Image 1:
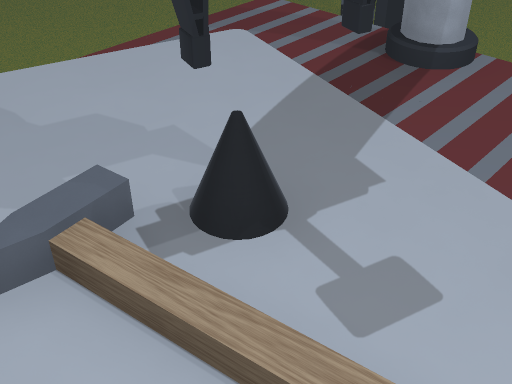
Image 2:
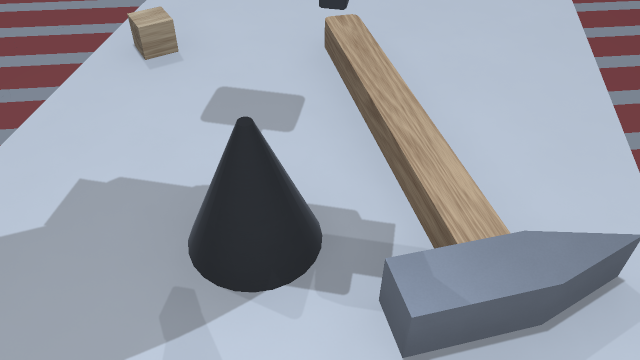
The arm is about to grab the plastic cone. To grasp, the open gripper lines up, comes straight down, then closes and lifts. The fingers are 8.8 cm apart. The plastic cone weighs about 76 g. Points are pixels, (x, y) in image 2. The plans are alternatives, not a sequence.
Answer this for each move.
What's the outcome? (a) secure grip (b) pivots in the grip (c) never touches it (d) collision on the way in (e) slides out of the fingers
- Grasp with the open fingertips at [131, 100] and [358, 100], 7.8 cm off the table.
c
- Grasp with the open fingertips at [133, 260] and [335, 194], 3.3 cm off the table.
e
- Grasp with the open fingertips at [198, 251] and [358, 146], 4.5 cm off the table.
c
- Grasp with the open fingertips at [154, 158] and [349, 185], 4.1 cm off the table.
a
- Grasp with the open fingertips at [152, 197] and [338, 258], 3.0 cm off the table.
e
